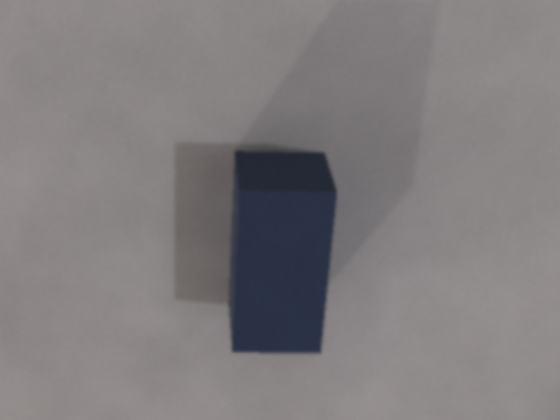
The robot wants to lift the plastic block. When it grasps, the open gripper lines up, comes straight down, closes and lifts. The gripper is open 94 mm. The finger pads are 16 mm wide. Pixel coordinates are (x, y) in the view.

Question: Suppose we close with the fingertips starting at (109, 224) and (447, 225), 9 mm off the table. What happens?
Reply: It's held firmly, and lifts cleanly.
